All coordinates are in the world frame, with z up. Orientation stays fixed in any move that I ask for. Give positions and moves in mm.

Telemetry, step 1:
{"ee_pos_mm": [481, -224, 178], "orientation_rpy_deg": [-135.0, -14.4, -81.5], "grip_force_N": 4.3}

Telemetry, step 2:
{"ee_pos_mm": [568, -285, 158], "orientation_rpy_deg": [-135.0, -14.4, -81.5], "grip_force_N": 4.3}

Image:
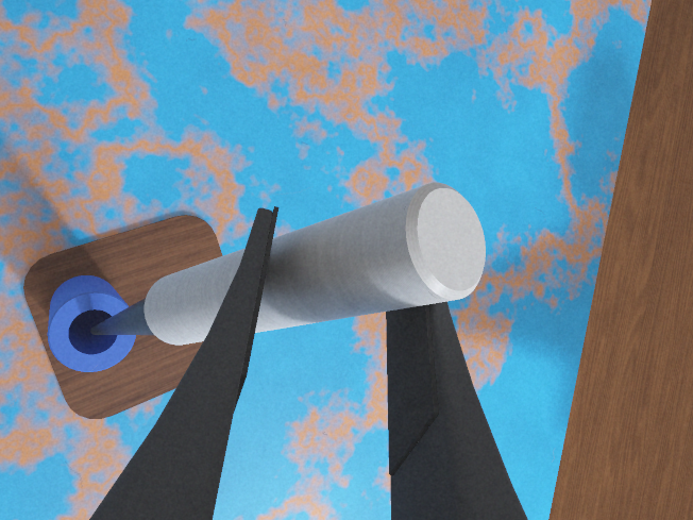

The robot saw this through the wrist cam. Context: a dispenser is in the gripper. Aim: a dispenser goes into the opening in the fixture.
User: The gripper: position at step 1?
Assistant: [481, -224, 178]
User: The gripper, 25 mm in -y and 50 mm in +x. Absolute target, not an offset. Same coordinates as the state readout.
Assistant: [618, -310, 158]
